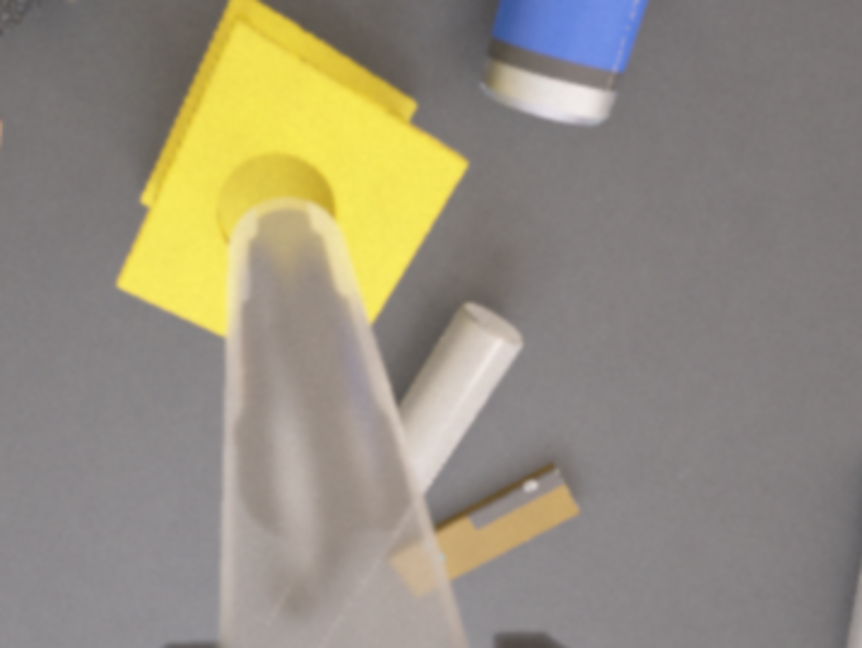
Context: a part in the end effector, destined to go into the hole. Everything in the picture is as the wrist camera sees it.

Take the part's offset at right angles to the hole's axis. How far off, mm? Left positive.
-1 mm

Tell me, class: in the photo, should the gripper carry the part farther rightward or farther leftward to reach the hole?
It should carry it farther leftward.
